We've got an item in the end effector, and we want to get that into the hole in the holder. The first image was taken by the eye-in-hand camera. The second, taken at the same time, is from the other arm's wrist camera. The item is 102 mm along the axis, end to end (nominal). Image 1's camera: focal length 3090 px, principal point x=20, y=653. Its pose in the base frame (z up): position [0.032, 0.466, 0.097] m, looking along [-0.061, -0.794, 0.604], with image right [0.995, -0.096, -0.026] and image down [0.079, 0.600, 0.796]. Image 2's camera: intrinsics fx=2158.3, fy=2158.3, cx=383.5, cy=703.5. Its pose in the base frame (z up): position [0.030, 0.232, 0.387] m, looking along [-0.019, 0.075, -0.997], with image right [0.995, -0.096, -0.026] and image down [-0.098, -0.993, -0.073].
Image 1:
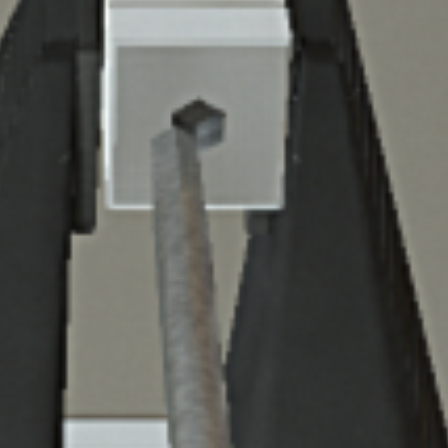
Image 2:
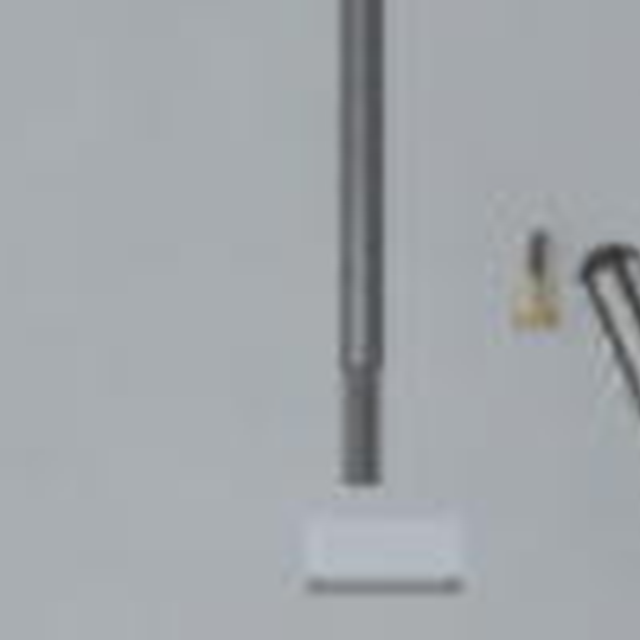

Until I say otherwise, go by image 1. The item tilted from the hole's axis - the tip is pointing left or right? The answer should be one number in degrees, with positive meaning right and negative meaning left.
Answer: 0.0
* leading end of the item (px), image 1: x=173, y=149
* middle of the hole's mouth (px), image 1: x=197, y=126
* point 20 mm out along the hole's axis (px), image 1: x=211, y=259
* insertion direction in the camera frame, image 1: [0.00, -0.59, 0.81]
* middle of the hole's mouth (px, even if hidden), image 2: x=384, y=525
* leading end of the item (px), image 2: x=362, y=483
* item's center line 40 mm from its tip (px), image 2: x=362, y=36
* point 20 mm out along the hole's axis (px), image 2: x=384, y=298
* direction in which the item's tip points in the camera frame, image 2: [0.00, 1.00, -0.09]
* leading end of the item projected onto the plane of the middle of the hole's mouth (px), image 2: x=361, y=525
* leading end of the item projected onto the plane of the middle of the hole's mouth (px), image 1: x=171, y=126
